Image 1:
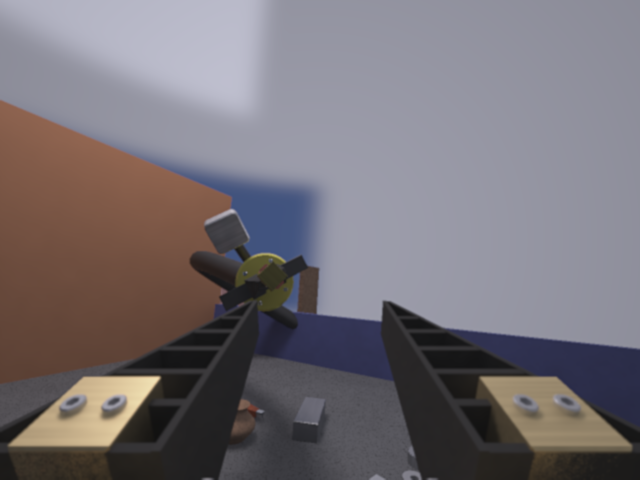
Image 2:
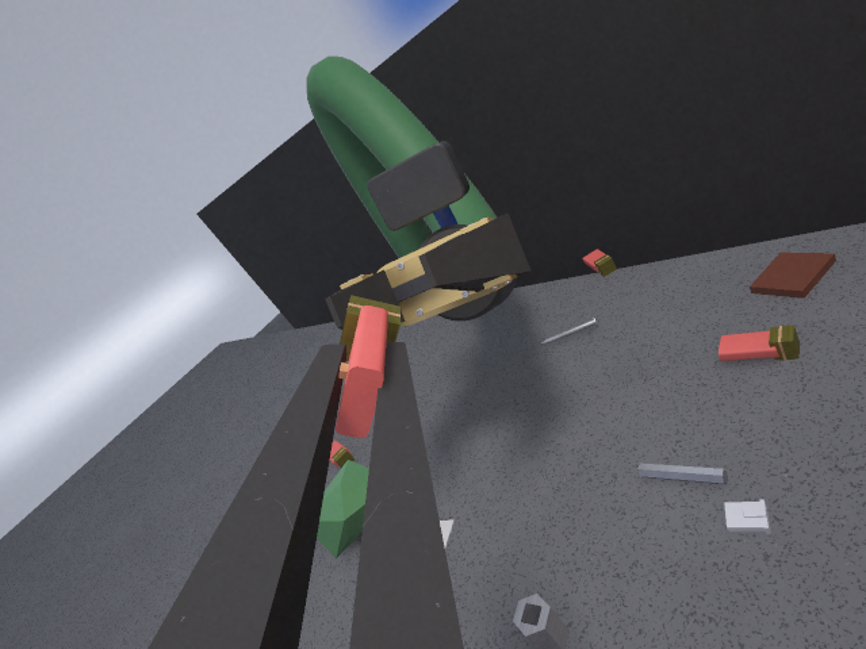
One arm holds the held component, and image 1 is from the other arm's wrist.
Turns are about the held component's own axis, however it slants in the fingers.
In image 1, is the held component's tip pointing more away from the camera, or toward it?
Toward
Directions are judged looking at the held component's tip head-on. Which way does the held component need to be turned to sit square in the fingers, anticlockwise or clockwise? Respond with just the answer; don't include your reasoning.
Clockwise
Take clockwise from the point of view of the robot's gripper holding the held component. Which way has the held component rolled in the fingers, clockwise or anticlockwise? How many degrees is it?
Clockwise, 16 deg
